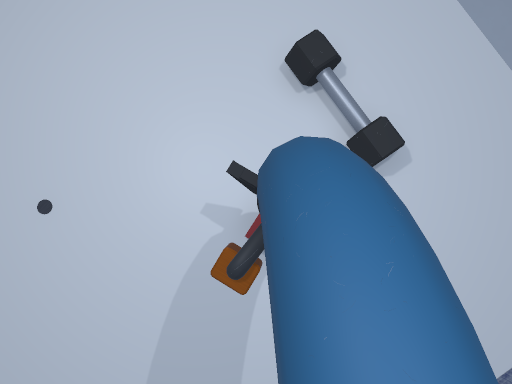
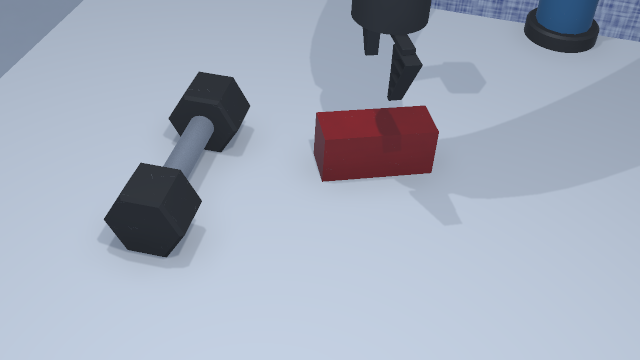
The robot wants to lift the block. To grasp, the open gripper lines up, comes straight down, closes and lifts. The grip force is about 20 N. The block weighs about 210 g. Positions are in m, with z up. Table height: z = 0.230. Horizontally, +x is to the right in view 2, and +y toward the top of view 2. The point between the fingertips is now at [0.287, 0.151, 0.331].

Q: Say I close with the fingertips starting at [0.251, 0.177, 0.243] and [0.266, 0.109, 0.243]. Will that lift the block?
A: Yes
